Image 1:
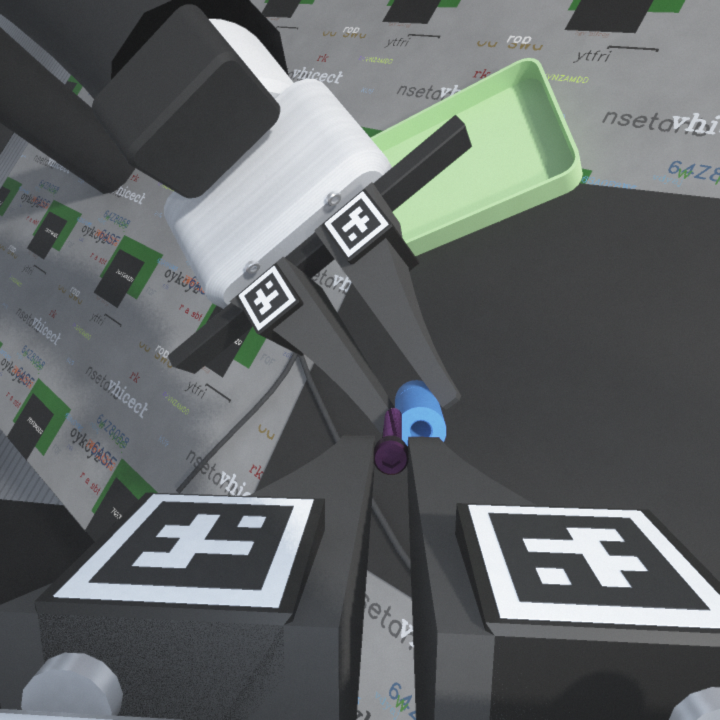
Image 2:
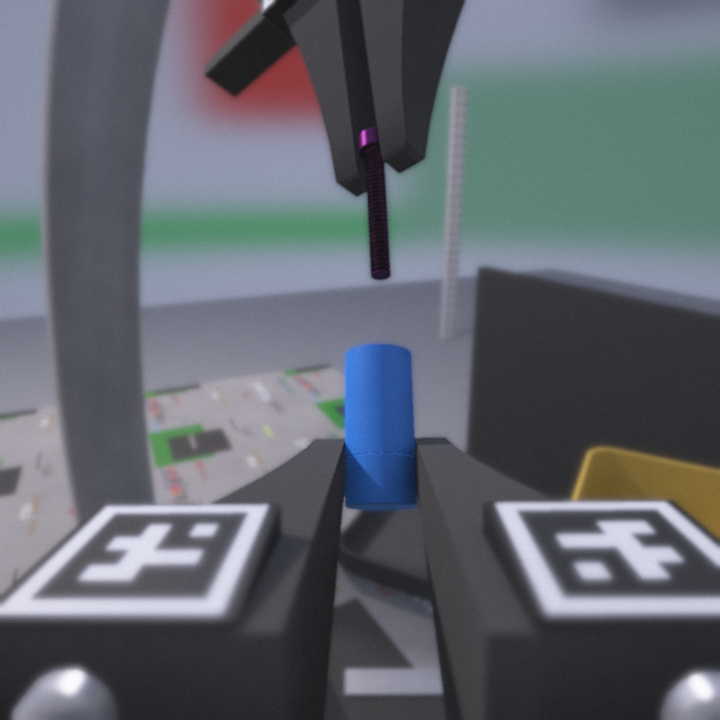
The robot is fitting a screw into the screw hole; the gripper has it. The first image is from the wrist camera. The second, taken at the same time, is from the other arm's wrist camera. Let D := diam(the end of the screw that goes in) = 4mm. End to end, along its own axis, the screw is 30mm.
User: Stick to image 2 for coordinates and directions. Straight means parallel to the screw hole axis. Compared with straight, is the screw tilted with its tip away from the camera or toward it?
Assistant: It's tilted with its tip away from the camera.
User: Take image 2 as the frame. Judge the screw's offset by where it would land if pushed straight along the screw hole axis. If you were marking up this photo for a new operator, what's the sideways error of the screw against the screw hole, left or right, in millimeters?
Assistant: Right, 0.7 mm
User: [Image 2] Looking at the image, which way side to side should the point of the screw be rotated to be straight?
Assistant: Left
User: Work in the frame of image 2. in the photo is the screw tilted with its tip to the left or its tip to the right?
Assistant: right
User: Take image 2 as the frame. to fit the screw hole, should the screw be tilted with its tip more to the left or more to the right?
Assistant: left
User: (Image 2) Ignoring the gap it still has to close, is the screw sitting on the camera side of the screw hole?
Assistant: Yes
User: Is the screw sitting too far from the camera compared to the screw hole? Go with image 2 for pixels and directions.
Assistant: No
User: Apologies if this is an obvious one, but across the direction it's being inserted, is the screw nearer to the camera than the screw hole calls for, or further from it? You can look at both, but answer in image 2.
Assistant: nearer
